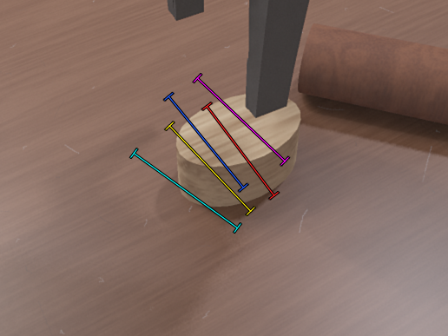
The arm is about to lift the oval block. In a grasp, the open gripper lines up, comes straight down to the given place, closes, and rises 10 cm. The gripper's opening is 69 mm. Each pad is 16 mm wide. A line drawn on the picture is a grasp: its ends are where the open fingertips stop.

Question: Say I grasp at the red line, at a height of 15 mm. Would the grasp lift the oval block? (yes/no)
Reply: yes
